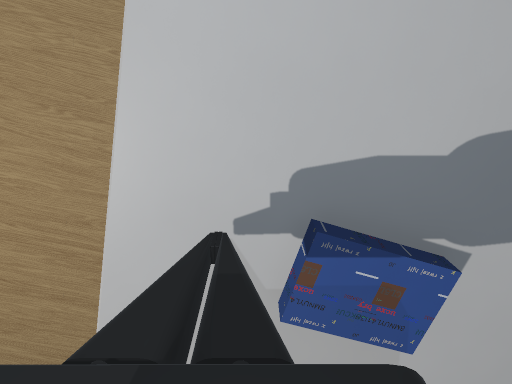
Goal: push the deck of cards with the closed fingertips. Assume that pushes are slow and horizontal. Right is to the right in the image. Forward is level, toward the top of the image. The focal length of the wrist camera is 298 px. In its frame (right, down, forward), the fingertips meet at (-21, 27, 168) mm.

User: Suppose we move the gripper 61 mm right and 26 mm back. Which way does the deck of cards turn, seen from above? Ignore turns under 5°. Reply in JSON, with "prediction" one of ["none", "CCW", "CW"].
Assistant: {"prediction": "none"}
